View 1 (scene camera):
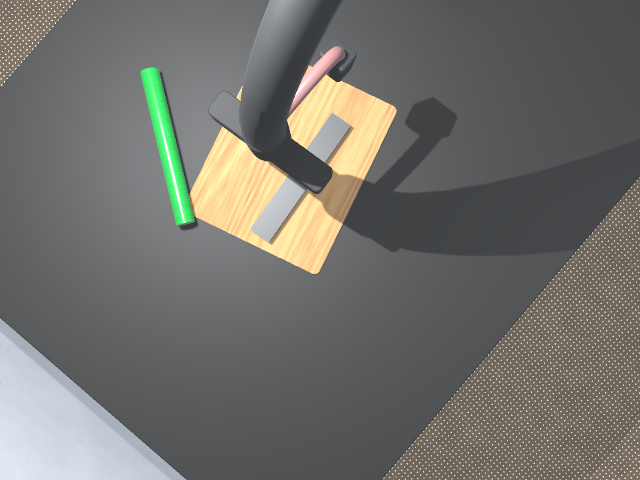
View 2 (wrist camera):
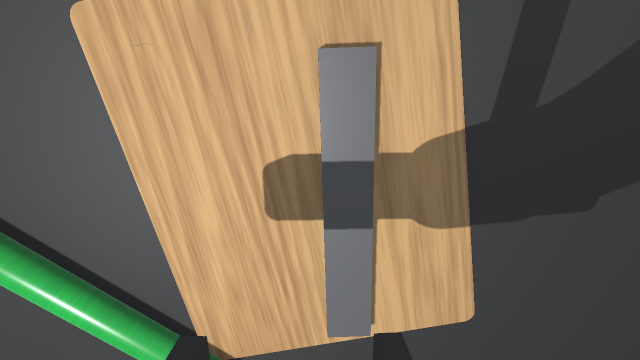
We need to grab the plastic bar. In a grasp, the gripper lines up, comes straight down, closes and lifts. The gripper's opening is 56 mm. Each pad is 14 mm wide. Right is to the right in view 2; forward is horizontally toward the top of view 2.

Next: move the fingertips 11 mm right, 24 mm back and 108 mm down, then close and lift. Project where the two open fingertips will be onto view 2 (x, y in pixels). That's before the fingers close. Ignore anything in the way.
(277, 248) and (361, 247)

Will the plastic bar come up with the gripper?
No.
